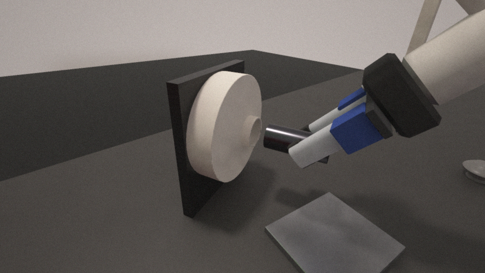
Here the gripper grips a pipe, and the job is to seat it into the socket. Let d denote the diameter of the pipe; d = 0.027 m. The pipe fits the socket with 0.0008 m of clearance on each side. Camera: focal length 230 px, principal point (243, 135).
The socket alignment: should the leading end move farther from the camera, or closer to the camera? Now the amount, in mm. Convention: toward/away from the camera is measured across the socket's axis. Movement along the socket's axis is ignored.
Can't tell exactly from this view: probably between 8.0 mm closer and 7.0 mm farther. I'd look again from closer, or from another side.
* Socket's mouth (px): (255, 132)
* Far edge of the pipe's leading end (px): (271, 136)
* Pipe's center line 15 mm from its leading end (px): (281, 138)
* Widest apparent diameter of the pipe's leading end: 25 px
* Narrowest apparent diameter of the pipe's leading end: 7 px
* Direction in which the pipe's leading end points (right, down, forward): [-0.90, -0.23, 0.37]
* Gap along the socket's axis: 14.3 mm
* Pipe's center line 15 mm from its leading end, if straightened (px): (281, 138)
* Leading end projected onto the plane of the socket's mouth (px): (255, 132)
